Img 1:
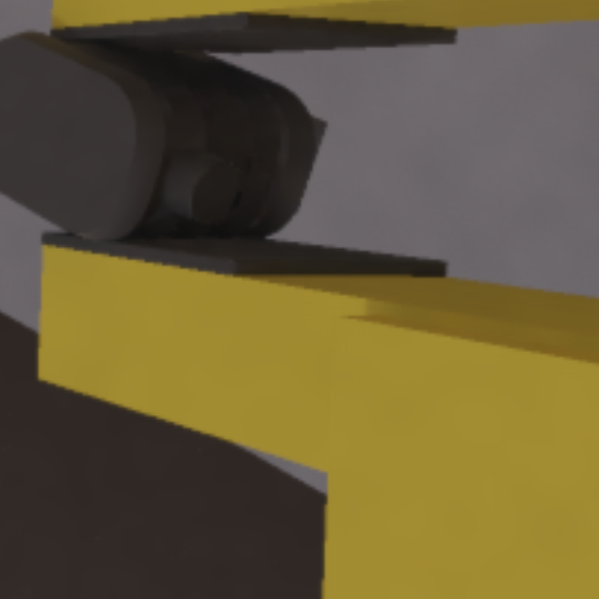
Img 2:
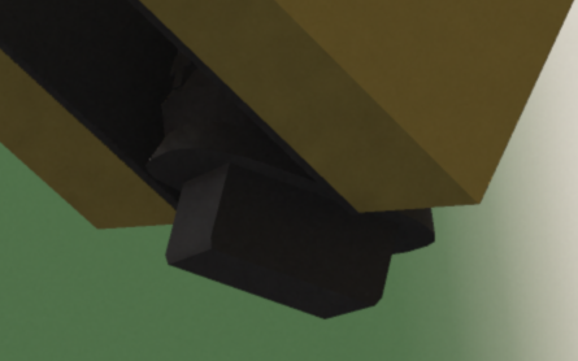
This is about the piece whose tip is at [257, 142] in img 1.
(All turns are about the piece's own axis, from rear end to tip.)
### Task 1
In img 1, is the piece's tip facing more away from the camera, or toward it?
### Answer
away
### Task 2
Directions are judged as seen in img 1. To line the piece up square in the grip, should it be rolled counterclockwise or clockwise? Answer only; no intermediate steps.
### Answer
counterclockwise
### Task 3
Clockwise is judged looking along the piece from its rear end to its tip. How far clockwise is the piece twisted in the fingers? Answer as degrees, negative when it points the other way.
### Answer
19
